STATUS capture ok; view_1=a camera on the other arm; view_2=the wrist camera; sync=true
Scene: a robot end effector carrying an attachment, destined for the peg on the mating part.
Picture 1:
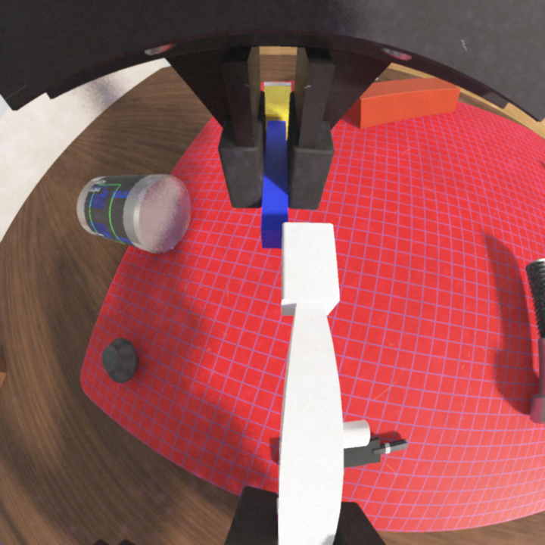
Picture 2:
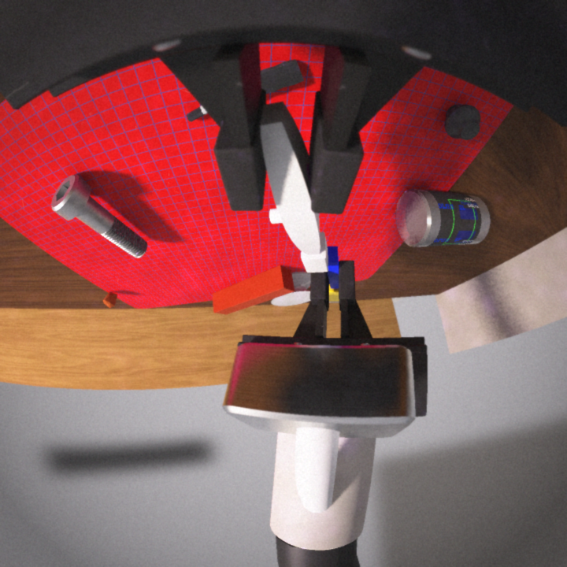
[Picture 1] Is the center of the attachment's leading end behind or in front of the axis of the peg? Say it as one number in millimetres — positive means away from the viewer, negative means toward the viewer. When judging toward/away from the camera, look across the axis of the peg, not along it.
-3.3
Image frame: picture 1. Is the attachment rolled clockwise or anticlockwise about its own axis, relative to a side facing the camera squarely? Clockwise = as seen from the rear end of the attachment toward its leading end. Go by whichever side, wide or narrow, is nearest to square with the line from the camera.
Clockwise
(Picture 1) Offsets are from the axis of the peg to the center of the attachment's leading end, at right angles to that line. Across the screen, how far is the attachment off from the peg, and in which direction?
7.7 mm to the right
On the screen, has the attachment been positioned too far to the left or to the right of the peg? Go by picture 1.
It has been positioned too far to the right.
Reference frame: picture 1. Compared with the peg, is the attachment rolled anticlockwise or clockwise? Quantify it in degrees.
1.1 degrees anticlockwise
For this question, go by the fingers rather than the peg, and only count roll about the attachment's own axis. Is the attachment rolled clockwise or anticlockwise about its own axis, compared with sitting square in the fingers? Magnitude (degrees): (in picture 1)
0.0 degrees
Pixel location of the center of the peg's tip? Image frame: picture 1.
(274, 240)
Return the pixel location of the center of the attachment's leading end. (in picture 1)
(305, 238)
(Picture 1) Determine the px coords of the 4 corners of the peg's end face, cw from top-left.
(260, 230), (288, 230), (286, 248), (262, 248)
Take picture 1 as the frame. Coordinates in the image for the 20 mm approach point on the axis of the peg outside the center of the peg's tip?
(272, 317)
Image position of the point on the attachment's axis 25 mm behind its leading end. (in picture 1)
(307, 343)
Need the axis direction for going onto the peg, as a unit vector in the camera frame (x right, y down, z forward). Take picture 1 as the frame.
[0.02, -0.92, 0.39]
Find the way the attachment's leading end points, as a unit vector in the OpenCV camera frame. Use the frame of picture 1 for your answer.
[0.02, -0.92, 0.39]
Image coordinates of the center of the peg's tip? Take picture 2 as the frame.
(331, 254)
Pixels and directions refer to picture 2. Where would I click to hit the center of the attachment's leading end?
(317, 260)
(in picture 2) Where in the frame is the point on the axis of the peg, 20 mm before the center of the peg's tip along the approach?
(329, 236)
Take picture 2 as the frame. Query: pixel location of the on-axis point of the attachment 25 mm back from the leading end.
(311, 237)
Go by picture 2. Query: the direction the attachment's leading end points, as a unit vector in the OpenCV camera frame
[0.23, 0.30, 0.93]
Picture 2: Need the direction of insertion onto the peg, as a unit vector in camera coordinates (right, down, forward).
[0.23, 0.30, 0.93]
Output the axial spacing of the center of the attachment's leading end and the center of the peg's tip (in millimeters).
1.5
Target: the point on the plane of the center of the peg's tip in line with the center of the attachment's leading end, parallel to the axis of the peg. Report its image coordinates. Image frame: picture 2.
(317, 261)
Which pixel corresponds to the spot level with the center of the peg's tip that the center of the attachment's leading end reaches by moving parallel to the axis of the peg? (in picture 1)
(304, 232)
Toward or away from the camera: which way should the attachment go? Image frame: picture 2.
Away from the camera
